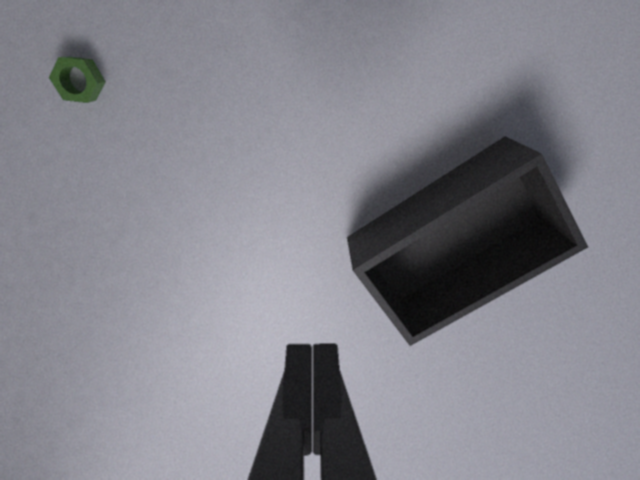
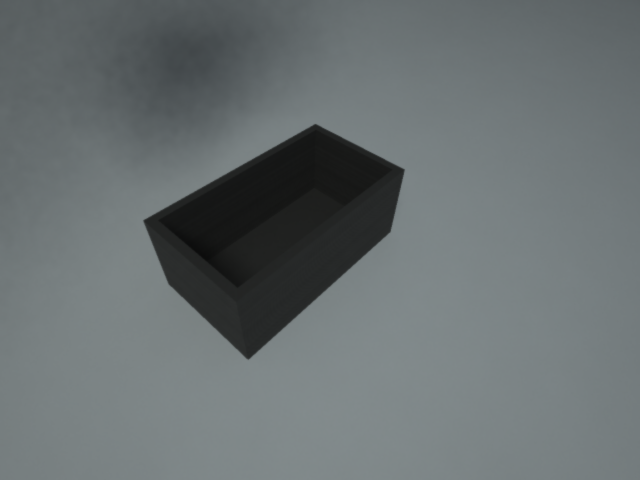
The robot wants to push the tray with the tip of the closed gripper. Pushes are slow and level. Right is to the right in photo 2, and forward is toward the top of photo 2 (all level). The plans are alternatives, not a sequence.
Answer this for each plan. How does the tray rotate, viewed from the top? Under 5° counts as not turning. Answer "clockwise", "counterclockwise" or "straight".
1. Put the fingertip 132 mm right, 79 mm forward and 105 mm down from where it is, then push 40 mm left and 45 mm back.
straight
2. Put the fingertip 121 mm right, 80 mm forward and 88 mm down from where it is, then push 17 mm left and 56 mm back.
clockwise
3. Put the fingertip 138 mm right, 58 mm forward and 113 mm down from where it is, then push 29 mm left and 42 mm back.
clockwise
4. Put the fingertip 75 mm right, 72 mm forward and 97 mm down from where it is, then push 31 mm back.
clockwise
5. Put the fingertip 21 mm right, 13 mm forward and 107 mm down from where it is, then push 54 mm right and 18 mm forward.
clockwise
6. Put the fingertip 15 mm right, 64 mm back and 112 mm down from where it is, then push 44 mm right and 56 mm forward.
straight
